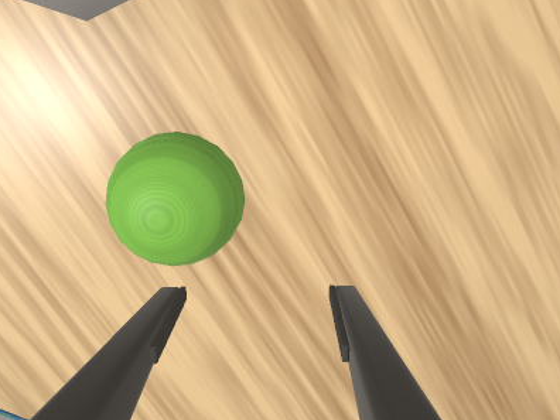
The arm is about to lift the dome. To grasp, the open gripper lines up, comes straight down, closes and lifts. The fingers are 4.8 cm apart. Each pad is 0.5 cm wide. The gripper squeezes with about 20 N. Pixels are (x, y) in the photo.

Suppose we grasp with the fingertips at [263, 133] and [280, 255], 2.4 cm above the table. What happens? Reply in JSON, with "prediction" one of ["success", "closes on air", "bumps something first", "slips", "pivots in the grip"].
{"prediction": "closes on air"}
